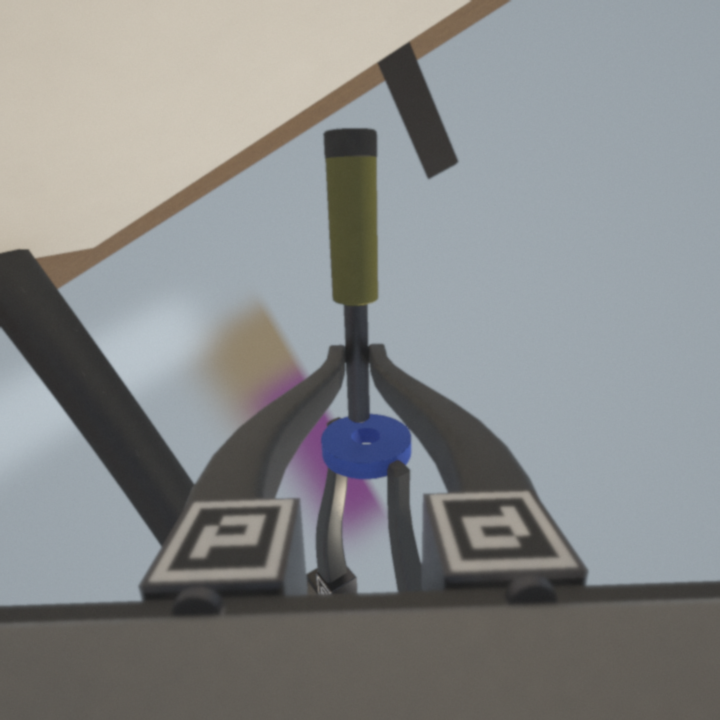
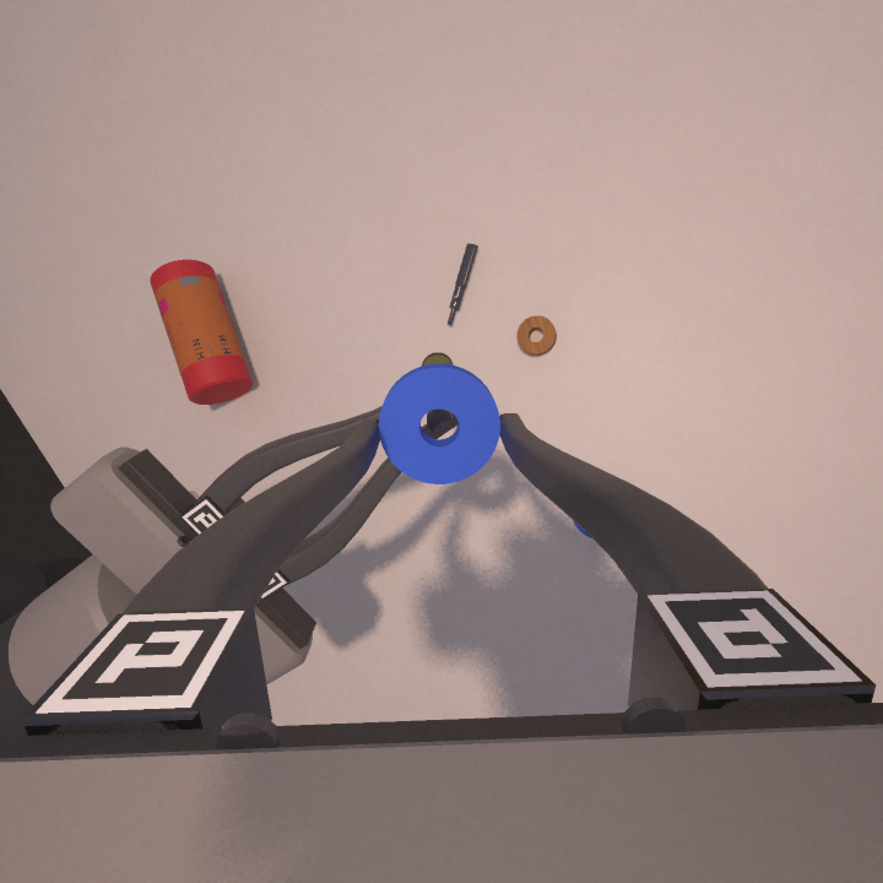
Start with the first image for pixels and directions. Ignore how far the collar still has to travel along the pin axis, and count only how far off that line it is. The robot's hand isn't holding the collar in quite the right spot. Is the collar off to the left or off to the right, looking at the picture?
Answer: It's off to the right.
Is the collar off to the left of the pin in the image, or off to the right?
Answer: It's off to the right.
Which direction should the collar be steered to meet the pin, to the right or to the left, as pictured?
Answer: It should be steered to the left.
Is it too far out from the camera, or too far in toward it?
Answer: Too far out from the camera, 2 mm.
